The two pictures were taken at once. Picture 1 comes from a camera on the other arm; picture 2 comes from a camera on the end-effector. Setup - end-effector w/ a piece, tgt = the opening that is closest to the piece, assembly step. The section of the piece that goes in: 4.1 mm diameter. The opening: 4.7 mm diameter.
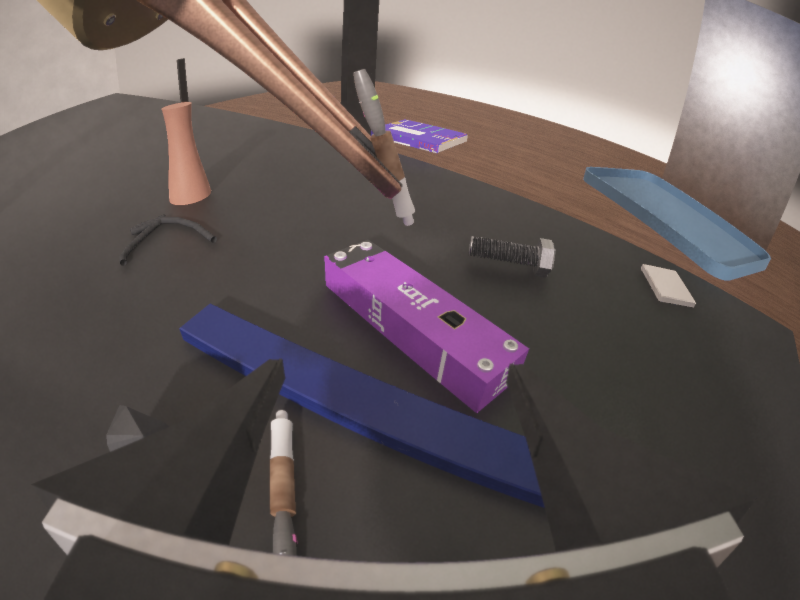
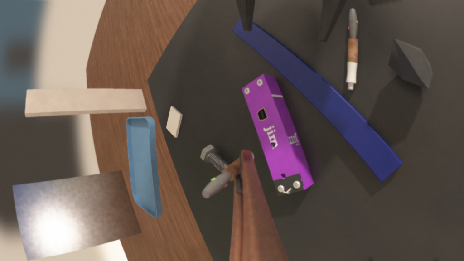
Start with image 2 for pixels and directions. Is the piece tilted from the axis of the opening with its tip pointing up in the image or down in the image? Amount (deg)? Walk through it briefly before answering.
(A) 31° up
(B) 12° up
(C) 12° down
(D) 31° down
Tip at (251, 154)
50 mm back along its center line: (218, 183)
If it were straight, that would be at (194, 167)
The difference has a component of 19.8 px down in the image
At about 1.87 px/mm, that's 19.8 / 1.87 = 10.6 mm
Its back end leans asin(10.6 / 50) = 12° that way, so its tip points up in the image
Final answer: B

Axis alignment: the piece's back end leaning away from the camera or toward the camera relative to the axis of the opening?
toward

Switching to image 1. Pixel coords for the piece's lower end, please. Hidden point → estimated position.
(409, 223)

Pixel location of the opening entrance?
(407, 286)

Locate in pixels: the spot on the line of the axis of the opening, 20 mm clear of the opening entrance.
(411, 246)

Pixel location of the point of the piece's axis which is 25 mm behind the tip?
(390, 166)

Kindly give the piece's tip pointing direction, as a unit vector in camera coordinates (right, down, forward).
[0.28, 0.77, 0.58]

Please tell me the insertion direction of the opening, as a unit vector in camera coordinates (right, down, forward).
[-0.06, 0.78, 0.62]

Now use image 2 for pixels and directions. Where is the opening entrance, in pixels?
(272, 144)

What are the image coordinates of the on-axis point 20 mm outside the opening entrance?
(258, 148)

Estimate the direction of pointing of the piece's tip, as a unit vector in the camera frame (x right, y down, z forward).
[0.41, -0.20, 0.89]

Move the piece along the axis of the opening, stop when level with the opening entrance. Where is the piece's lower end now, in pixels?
(273, 149)

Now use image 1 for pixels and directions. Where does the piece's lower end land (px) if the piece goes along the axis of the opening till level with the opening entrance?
(404, 281)
